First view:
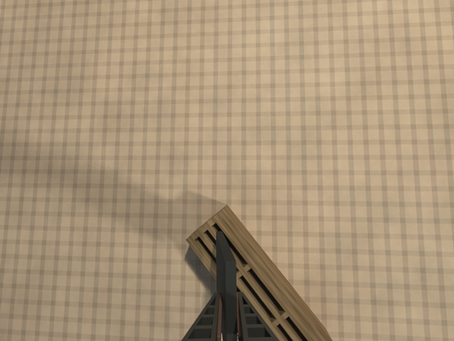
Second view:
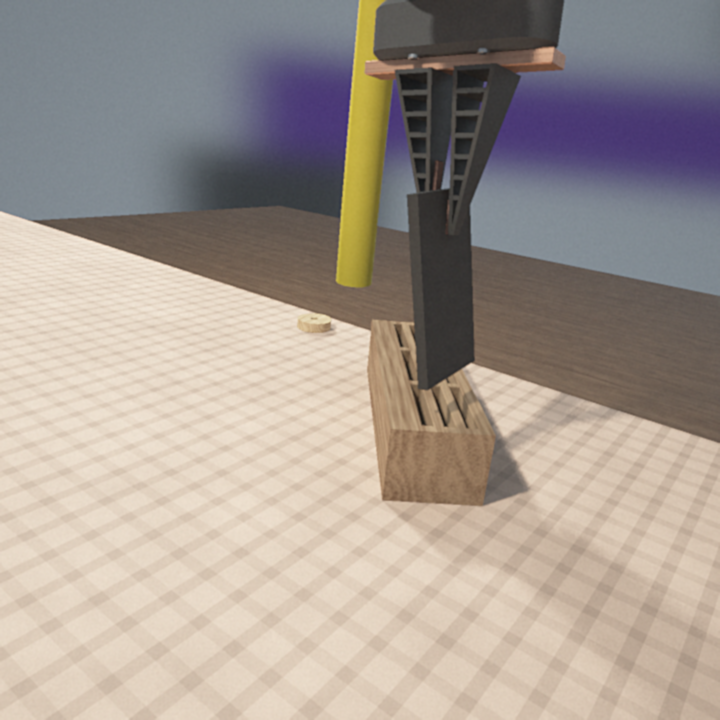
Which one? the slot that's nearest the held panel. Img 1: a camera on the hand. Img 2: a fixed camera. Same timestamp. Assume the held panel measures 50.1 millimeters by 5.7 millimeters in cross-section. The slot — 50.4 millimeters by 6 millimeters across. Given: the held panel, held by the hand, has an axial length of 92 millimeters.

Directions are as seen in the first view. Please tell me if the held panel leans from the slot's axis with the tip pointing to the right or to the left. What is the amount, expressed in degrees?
8.7 degrees left

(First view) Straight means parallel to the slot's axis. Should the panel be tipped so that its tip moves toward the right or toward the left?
Its tip should move toward the right.

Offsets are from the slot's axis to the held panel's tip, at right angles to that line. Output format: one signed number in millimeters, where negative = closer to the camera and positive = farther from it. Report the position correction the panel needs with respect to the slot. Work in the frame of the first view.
-1.6

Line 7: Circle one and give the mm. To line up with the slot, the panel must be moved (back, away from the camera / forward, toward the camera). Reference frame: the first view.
Forward, toward the camera, 1.6 mm

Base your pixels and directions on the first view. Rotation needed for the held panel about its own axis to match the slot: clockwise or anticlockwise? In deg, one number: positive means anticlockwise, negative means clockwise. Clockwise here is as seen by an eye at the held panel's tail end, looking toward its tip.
+38.2

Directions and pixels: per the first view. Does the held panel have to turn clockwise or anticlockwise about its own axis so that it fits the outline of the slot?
Anticlockwise

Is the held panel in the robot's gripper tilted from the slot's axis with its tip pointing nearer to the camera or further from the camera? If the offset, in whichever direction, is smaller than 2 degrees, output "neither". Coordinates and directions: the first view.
Further

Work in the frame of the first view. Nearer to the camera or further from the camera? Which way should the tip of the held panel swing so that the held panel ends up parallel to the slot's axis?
Nearer
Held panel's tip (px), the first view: [219, 259]
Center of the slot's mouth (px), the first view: [220, 251]
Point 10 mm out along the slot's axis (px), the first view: [219, 255]
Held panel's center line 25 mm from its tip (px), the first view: [221, 268]
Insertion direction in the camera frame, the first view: [0.07, 0.08, 0.99]
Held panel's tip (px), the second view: [447, 374]
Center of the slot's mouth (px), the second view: [442, 404]
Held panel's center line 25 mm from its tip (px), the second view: [445, 327]
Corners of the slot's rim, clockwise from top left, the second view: [429, 385], [440, 385], [456, 427], [444, 426]
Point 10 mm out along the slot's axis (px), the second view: [444, 387]
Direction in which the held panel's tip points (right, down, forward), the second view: [0.08, 0.95, 0.29]
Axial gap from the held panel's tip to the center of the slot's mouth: 16.4 mm
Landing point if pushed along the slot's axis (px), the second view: [443, 403]
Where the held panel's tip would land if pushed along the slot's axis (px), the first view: [221, 253]

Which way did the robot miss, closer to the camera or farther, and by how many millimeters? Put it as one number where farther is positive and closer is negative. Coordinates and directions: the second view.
+1.8 mm

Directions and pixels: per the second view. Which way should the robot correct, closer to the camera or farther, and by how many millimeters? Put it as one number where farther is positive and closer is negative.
-1.8 mm
